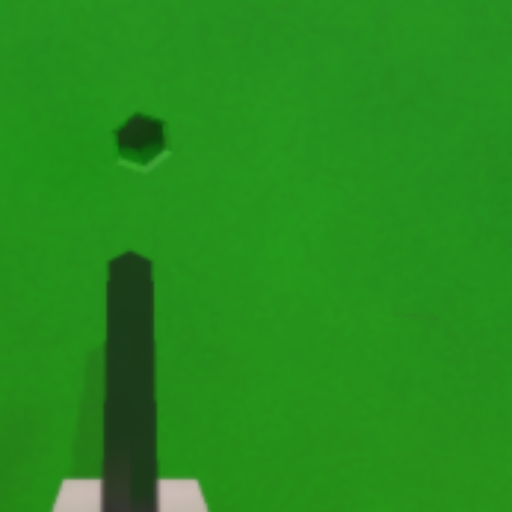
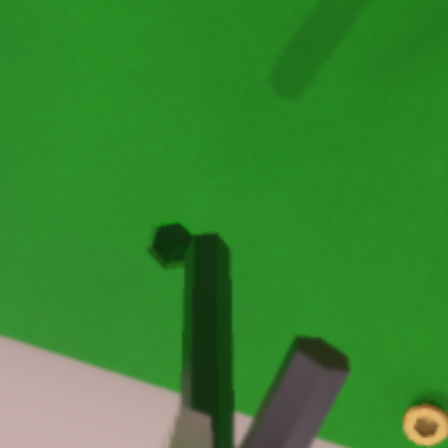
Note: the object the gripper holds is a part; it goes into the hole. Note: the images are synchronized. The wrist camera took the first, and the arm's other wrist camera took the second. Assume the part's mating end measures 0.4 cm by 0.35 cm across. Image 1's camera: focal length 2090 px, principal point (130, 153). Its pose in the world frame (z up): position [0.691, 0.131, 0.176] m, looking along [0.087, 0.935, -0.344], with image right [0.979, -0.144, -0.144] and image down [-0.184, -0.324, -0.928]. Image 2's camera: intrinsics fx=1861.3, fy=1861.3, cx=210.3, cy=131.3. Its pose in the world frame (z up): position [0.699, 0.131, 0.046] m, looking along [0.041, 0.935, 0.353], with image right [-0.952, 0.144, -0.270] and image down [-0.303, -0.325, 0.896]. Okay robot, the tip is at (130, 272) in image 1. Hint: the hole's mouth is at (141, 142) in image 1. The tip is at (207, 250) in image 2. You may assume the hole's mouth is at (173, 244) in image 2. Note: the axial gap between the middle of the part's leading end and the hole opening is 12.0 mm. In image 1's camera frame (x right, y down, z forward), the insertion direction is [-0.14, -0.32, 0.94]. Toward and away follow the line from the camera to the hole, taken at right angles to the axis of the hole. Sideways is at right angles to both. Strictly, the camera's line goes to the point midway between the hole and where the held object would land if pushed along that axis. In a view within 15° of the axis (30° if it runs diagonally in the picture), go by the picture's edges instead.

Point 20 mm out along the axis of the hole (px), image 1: (182, 230)
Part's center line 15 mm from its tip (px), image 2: (207, 329)
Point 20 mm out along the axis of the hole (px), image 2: (134, 335)
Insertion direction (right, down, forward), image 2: [0.14, -0.32, 0.93]
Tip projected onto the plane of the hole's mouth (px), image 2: (226, 200)
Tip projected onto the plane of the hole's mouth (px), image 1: (109, 217)

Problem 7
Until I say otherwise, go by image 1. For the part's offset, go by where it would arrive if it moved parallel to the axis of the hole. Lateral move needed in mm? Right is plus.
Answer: 5 mm

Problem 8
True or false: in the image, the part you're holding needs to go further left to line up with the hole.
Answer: False

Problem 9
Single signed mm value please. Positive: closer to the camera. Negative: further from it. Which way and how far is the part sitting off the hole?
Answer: -5

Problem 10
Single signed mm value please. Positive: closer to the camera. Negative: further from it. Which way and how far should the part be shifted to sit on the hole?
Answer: 5
